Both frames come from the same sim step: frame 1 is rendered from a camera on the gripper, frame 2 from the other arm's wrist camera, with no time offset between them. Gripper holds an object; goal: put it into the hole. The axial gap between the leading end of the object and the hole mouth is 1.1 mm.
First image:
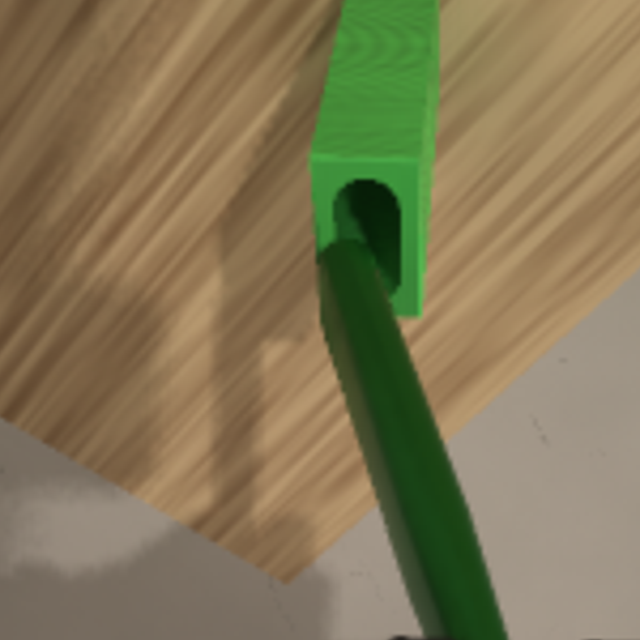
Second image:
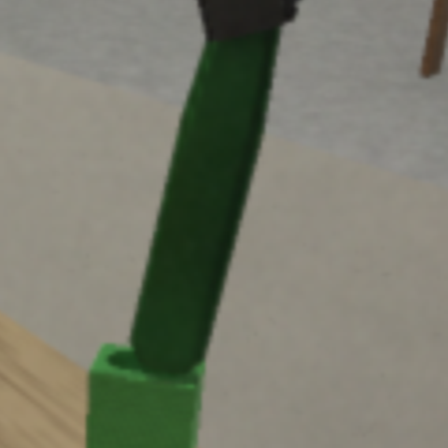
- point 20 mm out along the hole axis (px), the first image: (354, 335)
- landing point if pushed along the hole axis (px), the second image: (161, 374)
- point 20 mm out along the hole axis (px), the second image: (154, 270)
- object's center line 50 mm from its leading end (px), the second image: (226, 107)
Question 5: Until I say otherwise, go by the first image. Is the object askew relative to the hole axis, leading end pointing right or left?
left
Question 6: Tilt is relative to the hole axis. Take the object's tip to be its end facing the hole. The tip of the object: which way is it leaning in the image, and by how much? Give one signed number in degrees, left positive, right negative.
18°
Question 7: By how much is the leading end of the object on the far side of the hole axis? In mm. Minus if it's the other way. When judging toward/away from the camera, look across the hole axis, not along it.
4.0
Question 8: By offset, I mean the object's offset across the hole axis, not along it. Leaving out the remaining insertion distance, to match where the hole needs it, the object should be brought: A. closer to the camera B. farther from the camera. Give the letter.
A
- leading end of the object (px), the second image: (162, 369)
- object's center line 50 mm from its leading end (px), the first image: (446, 579)
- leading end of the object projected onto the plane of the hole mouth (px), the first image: (340, 266)
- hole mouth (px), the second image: (148, 363)
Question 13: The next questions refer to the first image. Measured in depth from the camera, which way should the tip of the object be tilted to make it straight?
Away from the camera
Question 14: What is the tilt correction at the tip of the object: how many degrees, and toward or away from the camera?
4° away from the camera
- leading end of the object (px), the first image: (339, 271)
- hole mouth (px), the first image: (368, 242)
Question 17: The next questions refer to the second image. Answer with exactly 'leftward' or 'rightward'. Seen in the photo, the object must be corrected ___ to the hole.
leftward
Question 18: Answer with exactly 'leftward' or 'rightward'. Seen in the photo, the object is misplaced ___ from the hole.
rightward
